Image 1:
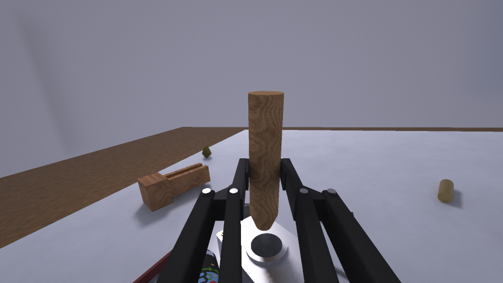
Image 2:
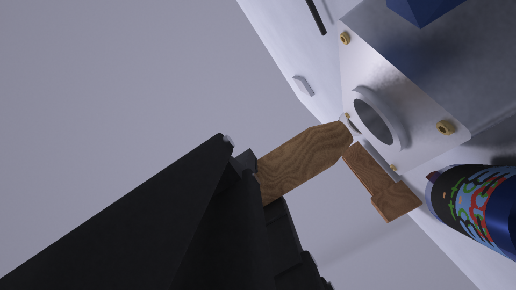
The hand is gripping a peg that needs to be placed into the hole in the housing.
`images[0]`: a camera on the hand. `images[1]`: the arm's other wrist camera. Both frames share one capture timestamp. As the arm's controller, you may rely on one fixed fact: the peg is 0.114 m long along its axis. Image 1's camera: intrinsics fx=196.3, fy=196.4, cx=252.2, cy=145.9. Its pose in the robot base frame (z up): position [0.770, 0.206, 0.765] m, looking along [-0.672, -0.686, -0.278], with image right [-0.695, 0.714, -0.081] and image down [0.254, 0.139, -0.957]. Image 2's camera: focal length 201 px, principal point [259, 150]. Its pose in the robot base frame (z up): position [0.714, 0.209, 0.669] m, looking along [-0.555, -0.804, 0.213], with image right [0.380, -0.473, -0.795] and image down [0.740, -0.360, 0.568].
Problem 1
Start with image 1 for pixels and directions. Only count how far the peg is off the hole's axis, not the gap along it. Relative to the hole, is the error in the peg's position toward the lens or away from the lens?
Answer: Away from the lens
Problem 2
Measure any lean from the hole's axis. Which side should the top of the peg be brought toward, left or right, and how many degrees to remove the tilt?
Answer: Left, 4°
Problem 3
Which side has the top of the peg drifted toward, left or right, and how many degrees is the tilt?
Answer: Right, 4°
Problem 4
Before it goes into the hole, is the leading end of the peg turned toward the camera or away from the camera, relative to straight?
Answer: away
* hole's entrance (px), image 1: [266, 244]
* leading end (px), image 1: [263, 224]
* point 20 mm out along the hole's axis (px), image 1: [264, 224]
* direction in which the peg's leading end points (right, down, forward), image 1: [0.01, 0.93, 0.37]
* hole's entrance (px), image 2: [371, 121]
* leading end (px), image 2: [345, 131]
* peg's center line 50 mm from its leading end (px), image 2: [266, 179]
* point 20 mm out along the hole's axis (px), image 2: [334, 146]
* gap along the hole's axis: 10.1 mm
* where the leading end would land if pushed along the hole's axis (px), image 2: [361, 120]
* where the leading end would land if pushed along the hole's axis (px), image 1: [264, 234]
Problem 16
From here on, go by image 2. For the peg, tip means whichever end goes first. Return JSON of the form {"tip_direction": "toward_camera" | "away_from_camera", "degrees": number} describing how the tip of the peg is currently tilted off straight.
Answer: {"tip_direction": "away_from_camera", "degrees": 6}
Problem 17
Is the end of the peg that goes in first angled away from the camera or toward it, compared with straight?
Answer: away
